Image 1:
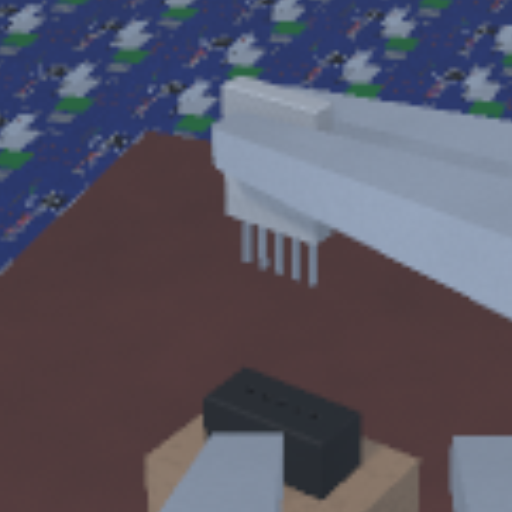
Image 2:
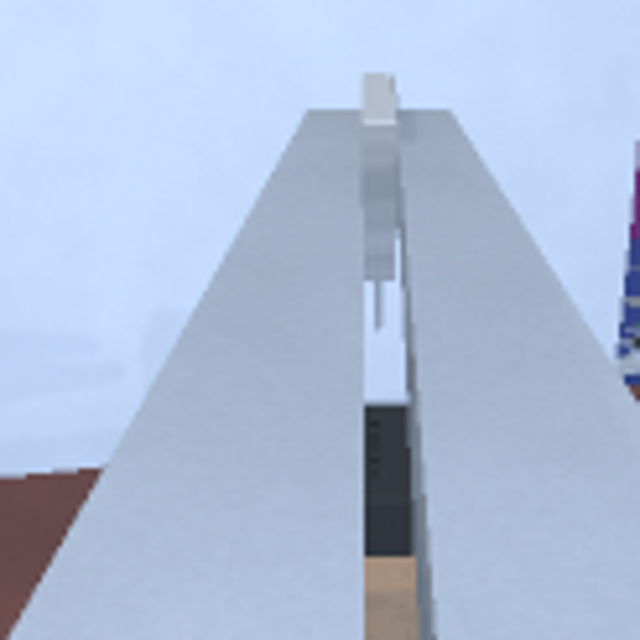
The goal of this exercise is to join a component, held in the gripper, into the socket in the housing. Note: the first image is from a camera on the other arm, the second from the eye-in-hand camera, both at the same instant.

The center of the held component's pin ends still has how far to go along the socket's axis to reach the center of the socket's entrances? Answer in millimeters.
19.9 mm
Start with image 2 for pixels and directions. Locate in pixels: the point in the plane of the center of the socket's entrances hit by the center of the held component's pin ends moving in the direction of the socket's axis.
(374, 447)
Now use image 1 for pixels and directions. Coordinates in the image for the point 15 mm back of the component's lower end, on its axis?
(278, 165)
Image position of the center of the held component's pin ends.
(279, 272)
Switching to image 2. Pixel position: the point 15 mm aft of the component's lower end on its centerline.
(378, 181)
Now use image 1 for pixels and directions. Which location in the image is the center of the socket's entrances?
(281, 402)
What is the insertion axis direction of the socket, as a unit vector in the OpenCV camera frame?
[-0.01, 0.86, 0.52]
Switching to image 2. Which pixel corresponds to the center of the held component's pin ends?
(376, 303)
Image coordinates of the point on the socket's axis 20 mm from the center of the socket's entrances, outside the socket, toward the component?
(377, 303)
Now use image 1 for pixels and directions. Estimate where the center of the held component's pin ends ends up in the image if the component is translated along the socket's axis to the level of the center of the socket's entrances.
(281, 402)
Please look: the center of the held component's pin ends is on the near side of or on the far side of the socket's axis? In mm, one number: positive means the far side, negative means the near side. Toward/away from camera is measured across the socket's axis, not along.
0.0
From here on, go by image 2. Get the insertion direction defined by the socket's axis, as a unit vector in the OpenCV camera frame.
[-0.01, 0.95, 0.30]
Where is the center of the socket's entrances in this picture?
(374, 447)
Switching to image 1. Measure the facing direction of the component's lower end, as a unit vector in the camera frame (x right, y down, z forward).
[-0.01, 0.86, 0.52]
